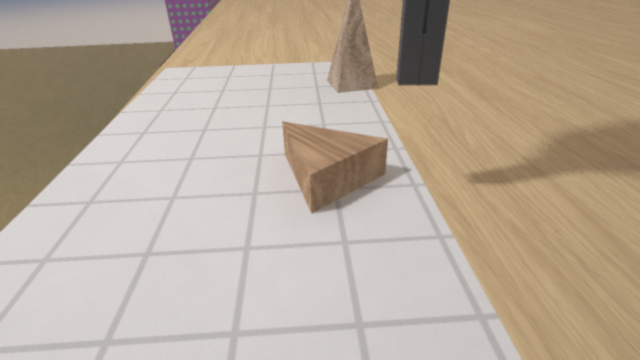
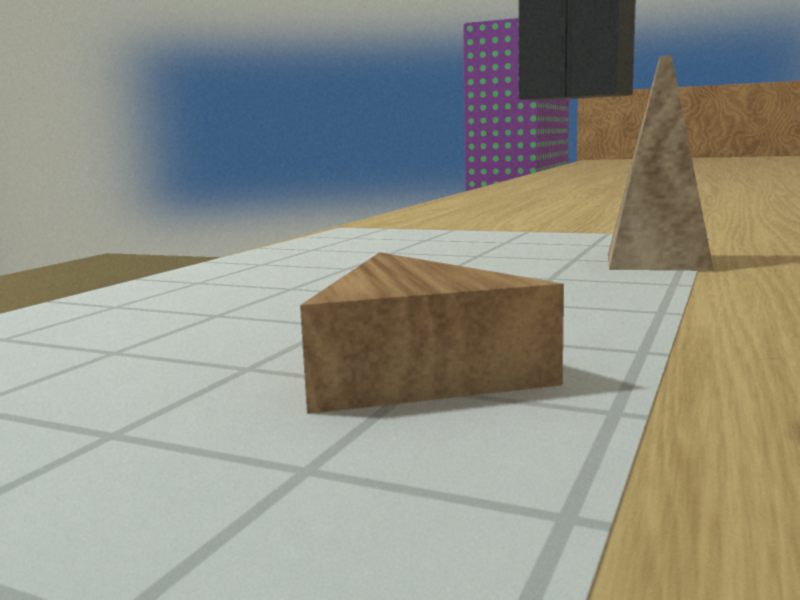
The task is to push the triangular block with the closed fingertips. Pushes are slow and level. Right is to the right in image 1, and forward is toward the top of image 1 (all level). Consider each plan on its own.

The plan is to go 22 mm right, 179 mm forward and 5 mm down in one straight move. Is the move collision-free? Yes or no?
Yes

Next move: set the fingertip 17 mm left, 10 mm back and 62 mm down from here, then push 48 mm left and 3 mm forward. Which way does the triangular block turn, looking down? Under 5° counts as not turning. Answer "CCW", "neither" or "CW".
CW

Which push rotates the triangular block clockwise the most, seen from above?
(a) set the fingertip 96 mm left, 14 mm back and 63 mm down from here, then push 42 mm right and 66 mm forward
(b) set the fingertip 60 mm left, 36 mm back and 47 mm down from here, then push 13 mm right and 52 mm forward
(a)

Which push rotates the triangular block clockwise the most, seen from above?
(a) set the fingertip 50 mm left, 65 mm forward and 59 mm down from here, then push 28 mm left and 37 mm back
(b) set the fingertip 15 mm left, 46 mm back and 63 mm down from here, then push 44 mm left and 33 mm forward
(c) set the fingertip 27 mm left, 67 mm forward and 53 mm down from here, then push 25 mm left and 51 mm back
(b)

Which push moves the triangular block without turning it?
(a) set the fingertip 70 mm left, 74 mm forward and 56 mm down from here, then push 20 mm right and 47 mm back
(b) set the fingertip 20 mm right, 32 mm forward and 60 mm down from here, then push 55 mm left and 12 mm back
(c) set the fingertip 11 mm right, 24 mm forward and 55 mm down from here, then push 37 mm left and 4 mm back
(c)
